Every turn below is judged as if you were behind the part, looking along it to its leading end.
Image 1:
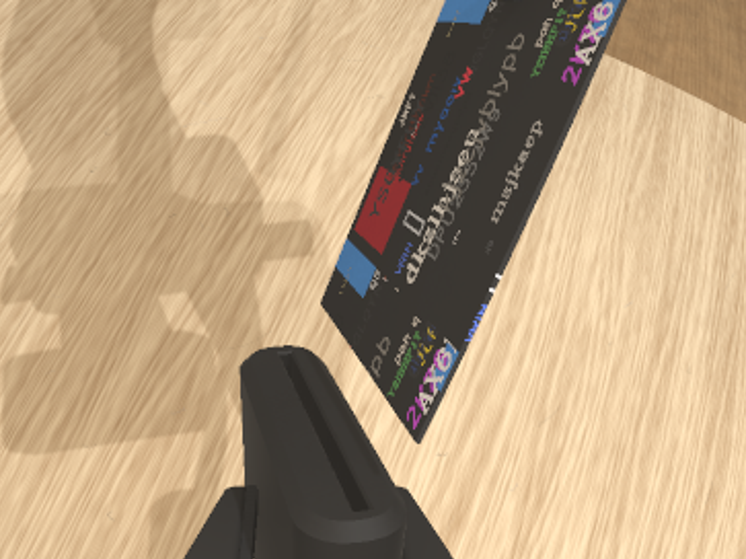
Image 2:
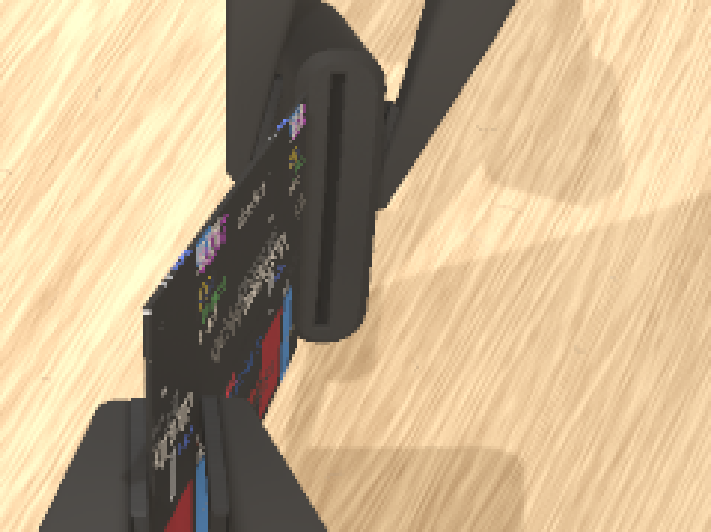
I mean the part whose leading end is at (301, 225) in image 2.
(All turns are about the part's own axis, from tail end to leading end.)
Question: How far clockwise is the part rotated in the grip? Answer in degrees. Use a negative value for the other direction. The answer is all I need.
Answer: 0
